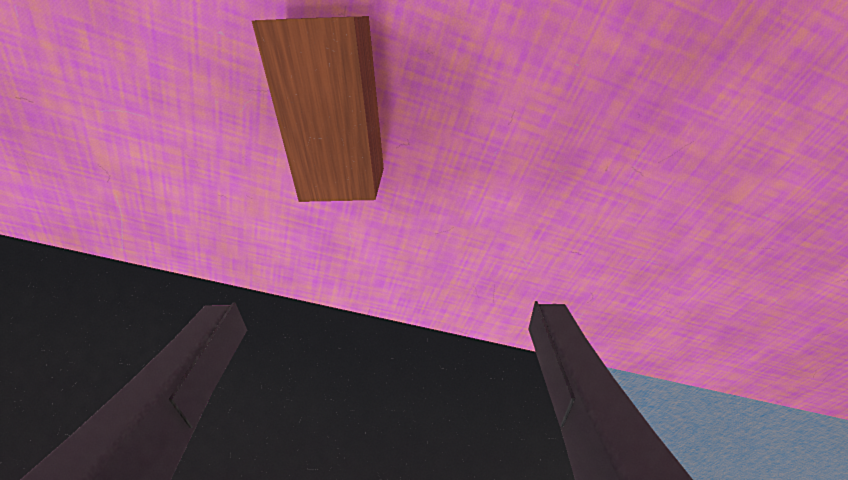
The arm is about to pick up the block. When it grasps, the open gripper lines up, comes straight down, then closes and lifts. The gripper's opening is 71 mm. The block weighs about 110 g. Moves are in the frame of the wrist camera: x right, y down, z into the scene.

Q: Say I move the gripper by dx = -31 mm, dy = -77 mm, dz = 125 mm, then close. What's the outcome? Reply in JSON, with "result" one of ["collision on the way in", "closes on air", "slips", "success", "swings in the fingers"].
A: {"result": "success"}

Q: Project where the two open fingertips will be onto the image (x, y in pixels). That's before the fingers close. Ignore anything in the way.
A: (300, 145) and (416, 144)

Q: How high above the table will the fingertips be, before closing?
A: 16 mm

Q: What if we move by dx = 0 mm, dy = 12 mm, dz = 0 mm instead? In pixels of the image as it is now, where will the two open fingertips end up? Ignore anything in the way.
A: (241, 365) and (531, 364)

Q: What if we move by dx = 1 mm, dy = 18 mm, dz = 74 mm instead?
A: (328, 320) and (482, 319)

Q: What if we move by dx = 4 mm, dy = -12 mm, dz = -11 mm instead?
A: (232, 273) and (563, 272)

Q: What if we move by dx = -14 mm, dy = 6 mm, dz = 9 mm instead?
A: (208, 331) and (468, 330)
